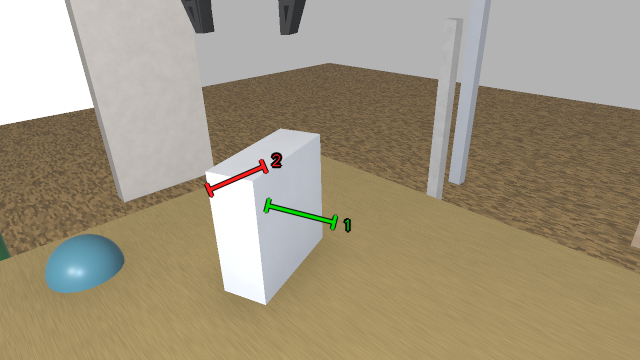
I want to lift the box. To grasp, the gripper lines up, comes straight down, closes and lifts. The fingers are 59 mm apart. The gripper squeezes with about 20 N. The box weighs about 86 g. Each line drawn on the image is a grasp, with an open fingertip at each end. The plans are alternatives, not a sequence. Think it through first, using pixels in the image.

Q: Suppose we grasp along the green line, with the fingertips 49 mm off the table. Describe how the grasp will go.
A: Open fingertips: (267, 205) and (334, 222)
Way in: a finger hits the box at (266, 144).
Answer: A finger hits the box on the way in.

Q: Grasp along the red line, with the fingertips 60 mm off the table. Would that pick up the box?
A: Open fingertips: (209, 190) and (263, 166)
Way in: clear.
Between the pads: nothing. They close 15 mm to the side of it.
Answer: No
